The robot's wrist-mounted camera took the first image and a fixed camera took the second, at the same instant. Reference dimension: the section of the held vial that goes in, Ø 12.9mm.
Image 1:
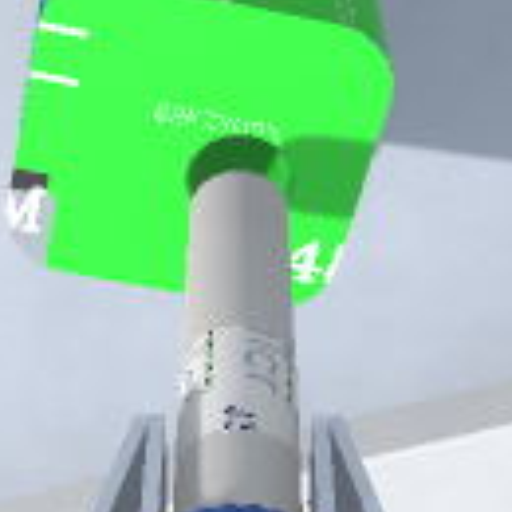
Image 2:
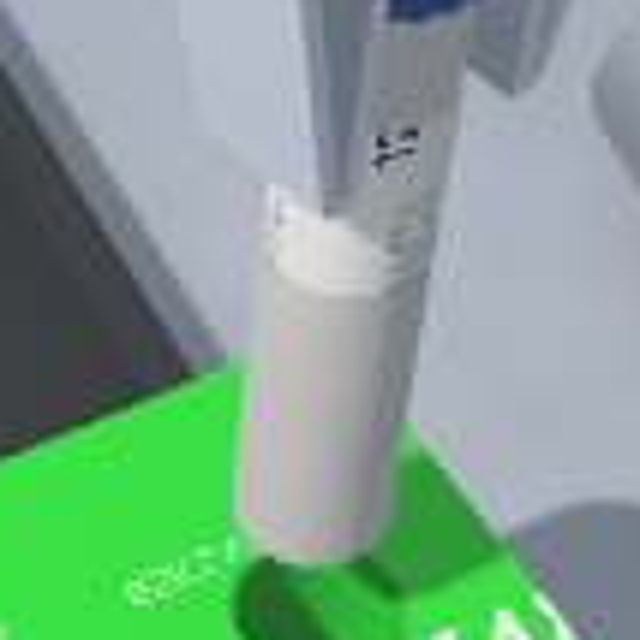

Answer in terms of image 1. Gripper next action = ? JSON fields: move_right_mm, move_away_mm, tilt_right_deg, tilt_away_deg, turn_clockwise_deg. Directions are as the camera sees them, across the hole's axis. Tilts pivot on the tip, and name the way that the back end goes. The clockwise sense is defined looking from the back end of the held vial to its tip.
{"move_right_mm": 0.1, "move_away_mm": 2.4, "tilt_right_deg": 0, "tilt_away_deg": 0, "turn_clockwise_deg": 0}

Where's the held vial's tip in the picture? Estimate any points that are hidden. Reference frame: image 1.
x=239, y=208

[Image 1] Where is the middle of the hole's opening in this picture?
x=240, y=181

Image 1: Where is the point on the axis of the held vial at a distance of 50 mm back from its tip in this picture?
x=237, y=484

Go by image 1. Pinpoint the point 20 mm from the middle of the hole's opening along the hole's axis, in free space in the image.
x=239, y=266

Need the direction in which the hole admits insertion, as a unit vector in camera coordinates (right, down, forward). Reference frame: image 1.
[0.01, -0.51, 0.86]

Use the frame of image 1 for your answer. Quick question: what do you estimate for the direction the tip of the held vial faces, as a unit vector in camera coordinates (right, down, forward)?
[0.01, -0.51, 0.86]

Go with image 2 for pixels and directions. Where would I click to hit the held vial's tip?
x=310, y=511

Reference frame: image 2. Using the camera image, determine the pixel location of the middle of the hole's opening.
x=321, y=605

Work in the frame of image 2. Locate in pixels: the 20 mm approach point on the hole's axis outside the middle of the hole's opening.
x=343, y=451

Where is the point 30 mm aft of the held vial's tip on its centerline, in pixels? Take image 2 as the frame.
x=344, y=256

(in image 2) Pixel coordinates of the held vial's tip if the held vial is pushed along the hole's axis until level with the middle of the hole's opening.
x=300, y=589

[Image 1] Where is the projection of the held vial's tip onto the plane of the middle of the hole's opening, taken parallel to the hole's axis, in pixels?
x=239, y=166

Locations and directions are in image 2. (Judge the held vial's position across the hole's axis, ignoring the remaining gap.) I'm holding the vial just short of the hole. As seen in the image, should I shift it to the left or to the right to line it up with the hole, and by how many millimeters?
To the right, 1.9 mm

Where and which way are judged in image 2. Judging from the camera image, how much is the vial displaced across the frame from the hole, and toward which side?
1.9 mm toward the left
